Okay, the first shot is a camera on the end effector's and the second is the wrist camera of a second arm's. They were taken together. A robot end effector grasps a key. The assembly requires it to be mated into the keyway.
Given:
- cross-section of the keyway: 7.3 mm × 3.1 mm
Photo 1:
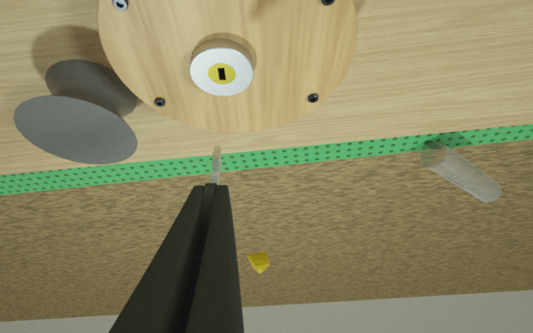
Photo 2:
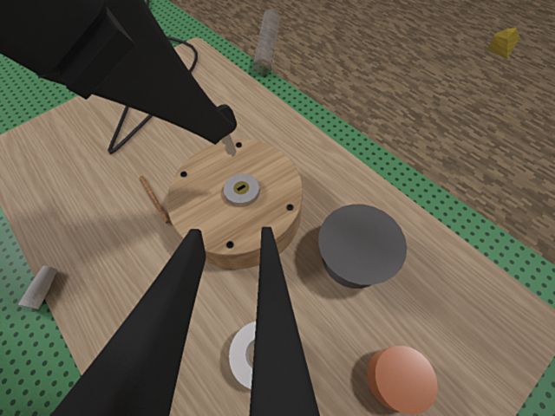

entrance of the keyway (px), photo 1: (221, 74)
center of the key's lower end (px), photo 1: (217, 147)
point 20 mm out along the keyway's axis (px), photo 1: (219, 107)
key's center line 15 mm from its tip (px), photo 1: (215, 179)
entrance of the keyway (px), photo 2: (241, 187)
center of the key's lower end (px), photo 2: (232, 155)
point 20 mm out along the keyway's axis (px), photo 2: (237, 173)
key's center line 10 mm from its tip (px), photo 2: (228, 146)
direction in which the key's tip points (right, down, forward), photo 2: [0.11, 0.43, 0.90]
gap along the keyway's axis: 40.4 mm
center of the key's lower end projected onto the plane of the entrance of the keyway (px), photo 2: (241, 187)
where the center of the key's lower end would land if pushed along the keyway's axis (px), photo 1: (221, 74)

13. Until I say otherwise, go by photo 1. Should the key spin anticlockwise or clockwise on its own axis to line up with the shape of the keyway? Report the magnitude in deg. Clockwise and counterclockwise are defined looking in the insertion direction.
0 deg
